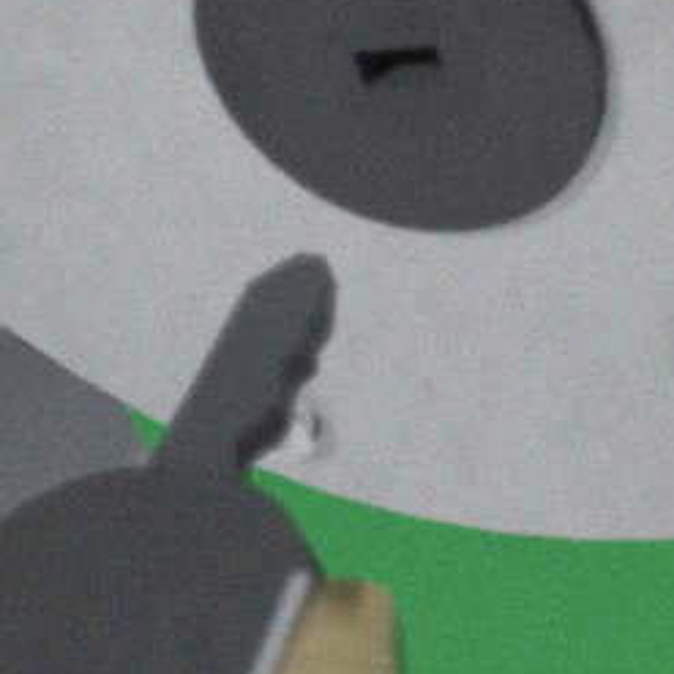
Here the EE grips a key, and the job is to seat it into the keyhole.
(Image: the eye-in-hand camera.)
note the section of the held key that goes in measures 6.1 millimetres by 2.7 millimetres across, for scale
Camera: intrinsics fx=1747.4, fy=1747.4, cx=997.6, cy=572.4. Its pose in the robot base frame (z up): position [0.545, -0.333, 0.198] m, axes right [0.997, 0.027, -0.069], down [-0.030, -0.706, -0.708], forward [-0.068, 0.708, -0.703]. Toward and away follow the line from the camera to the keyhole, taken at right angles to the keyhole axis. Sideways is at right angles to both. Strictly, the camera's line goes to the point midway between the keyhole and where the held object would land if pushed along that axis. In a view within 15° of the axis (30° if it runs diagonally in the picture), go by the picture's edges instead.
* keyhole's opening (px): (400, 67)
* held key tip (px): (318, 268)
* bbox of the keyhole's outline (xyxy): [351, 45, 449, 88]
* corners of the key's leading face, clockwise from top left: (298, 252), (325, 254), (338, 284), (311, 282)
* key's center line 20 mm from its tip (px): (191, 509)
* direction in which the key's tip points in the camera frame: [0.15, -0.80, 0.58]
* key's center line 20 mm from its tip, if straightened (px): (221, 472)
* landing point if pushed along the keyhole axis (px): (406, 82)
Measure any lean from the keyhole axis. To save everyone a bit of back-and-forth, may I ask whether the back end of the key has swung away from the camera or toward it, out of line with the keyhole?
Away
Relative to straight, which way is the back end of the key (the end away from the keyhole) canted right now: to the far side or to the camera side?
Far side
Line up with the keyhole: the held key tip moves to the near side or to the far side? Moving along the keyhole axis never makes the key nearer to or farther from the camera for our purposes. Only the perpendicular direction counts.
near side
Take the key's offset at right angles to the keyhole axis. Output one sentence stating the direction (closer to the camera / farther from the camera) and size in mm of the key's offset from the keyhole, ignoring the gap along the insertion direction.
The key is 1.0 mm farther from the camera.
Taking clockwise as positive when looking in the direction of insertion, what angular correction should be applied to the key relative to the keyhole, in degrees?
-4°
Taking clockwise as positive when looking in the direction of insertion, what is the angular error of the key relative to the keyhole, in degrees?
4°
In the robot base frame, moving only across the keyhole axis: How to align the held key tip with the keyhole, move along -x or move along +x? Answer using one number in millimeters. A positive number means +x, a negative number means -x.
-0.1
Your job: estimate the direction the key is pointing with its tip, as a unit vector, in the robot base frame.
[0.13, 0.98, 0.15]
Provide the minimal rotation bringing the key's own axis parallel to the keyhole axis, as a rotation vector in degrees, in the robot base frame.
[-9, 0, 9]
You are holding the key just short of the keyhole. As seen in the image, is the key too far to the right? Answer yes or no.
Yes
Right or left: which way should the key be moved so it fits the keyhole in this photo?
left
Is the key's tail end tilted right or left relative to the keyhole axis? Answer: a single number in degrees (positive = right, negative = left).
-2
